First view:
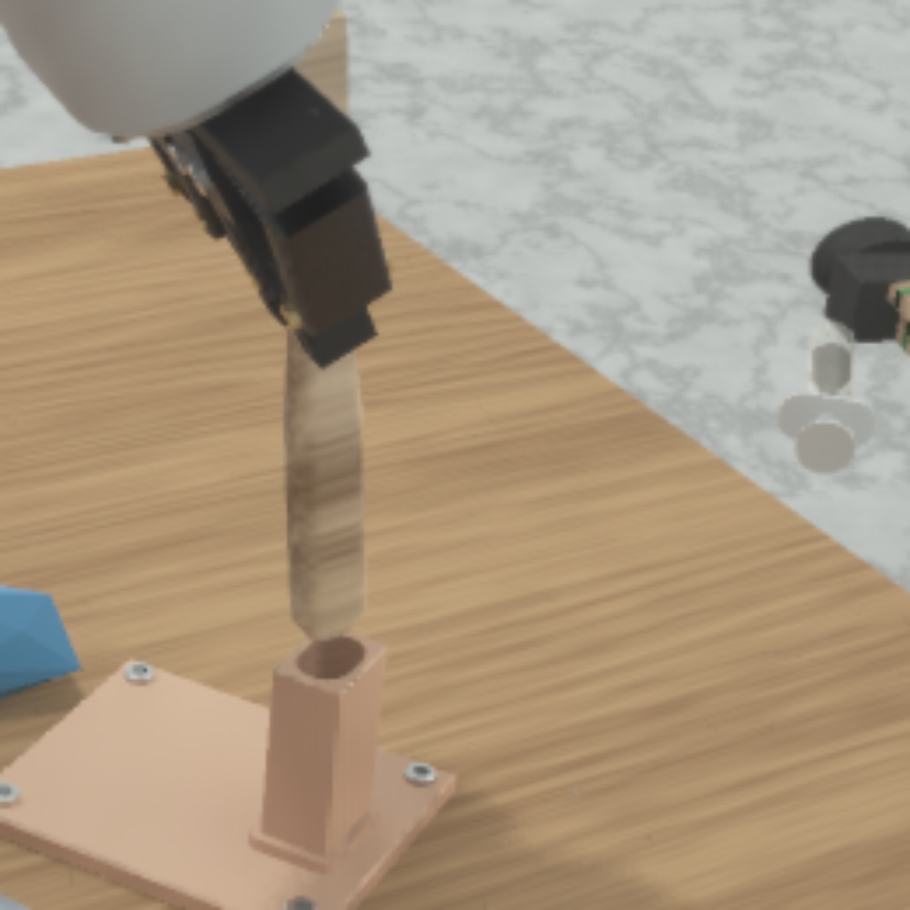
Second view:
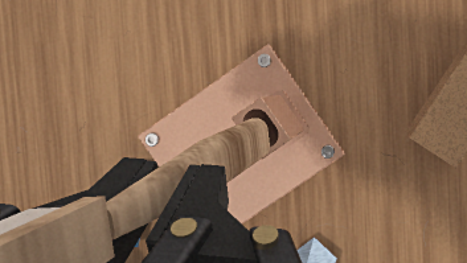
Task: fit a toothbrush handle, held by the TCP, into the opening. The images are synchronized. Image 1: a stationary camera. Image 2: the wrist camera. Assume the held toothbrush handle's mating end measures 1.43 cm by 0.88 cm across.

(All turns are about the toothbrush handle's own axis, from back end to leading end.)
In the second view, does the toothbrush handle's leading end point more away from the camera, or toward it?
away

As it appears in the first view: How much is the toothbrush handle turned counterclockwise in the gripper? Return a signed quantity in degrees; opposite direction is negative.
9.7

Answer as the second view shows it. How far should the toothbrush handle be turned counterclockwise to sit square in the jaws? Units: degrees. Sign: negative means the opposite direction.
-9.7
